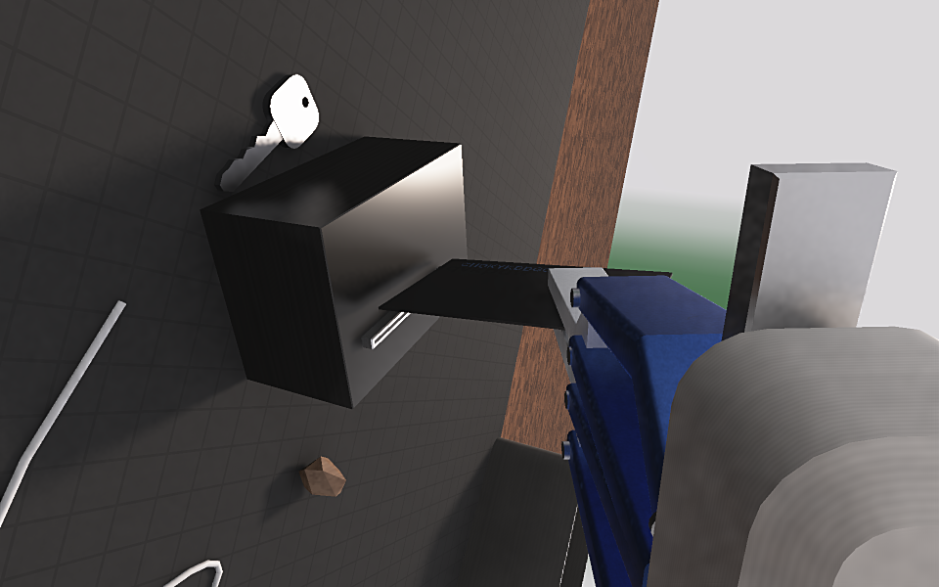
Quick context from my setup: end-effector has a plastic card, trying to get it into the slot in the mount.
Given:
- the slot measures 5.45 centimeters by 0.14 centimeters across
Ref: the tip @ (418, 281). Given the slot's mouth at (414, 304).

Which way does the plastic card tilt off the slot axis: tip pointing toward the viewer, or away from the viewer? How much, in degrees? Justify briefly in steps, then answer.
Tip at (418, 281)
50 mm back along its center line: (547, 292)
If it were straight, that would be at (548, 304)
The difference has a component of 2.0 px toward the viewer
At about 0.81 px/mm, that's 2.0 / 0.81 = 2.5 mm
Its back end leans asin(2.5 / 50) = 3° that way, so its tip points away from the viewer
Answer: 3° away
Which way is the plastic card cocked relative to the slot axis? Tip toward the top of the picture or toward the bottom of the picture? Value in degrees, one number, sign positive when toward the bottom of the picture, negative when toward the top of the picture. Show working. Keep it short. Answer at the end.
Tip at (418, 281)
50 mm back along its center line: (547, 292)
If it were straight, that would be at (548, 304)
The difference has a component of 11.6 px toward the top of the picture
At about 2.98 px/mm, that's 11.6 / 2.98 = 3.9 mm
Its back end leans asin(3.9 / 50) = 4° that way, so its tip points toward the bottom of the picture
Answer: 4
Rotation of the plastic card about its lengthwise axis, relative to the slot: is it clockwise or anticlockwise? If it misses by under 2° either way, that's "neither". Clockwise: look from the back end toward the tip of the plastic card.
Clockwise
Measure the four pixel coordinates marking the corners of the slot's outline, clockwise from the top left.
(375, 339), (446, 272), (446, 275), (376, 343)
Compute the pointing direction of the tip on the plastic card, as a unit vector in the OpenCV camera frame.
[-0.90, -0.08, 0.43]
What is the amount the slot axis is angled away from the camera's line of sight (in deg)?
62
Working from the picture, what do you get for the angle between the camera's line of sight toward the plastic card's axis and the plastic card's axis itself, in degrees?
59
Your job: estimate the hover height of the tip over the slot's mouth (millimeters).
0.5
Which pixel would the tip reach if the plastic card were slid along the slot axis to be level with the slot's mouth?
(417, 281)
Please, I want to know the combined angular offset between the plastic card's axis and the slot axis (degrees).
5
